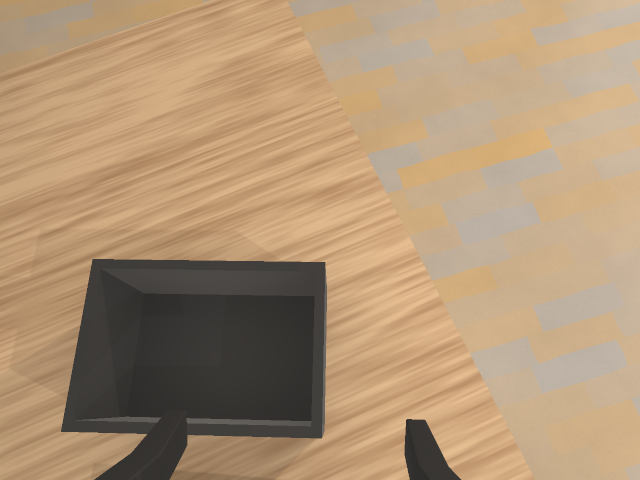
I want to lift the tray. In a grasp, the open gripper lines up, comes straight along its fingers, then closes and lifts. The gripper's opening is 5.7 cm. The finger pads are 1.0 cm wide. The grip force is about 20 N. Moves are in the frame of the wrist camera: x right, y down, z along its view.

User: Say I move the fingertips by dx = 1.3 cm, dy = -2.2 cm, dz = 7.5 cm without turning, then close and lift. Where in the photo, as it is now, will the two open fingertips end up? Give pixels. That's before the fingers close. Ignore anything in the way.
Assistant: (268, 305) and (404, 309)

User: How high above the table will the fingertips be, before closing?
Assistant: 3.8 cm

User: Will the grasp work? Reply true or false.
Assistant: true
